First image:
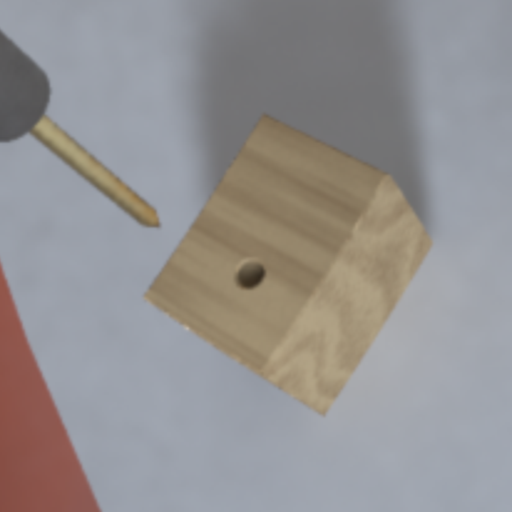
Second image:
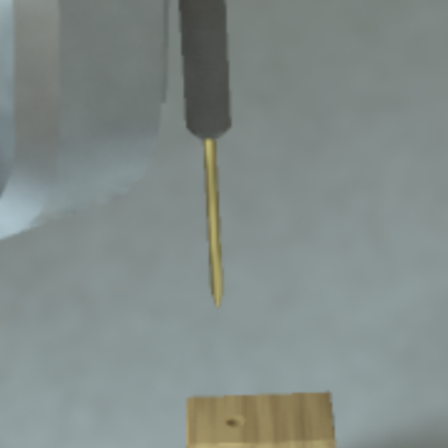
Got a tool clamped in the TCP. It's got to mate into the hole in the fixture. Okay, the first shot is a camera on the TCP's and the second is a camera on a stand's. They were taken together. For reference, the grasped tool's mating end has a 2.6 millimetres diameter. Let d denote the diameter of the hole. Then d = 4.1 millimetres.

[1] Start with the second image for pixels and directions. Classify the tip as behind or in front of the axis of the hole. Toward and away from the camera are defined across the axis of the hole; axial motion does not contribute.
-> Behind

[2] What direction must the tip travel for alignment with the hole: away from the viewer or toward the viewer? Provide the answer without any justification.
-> Toward

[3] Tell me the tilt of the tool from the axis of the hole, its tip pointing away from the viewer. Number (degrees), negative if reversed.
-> 0.0

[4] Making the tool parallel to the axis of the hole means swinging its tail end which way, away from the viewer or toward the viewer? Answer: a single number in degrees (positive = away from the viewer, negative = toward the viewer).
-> 0.0

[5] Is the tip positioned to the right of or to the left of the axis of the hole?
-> Left

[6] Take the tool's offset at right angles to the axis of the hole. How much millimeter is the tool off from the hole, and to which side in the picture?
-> 3 mm to the left
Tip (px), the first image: (159, 226)
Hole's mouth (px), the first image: (249, 273)
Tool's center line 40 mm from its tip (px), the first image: (12, 103)
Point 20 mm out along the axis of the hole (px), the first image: (202, 231)
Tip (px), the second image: (217, 308)
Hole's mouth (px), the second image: (235, 421)
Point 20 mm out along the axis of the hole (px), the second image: (232, 339)
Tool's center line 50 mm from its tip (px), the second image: (206, 80)
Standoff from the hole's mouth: 0.026 m
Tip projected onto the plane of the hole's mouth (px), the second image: (223, 416)
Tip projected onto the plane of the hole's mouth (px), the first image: (226, 282)
